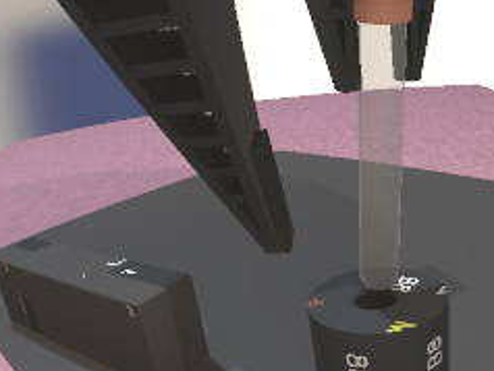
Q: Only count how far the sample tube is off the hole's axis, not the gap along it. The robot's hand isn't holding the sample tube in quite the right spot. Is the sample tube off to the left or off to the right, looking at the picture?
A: It's off to the right.
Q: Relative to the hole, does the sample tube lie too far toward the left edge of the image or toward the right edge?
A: It lies too far toward the right edge.
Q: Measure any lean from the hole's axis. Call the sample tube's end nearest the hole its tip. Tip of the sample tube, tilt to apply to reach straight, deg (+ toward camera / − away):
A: 14°
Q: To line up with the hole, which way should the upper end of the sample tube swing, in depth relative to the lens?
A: Away from the lens
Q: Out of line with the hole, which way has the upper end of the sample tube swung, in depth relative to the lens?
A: Toward the lens
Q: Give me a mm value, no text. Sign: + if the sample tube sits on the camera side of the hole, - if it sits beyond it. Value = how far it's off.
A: -6.6
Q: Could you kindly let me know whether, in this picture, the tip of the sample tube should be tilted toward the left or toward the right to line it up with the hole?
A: The tip should be tilted toward the right.
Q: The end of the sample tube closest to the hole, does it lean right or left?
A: It leans left.
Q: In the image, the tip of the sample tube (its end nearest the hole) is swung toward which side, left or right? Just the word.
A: left
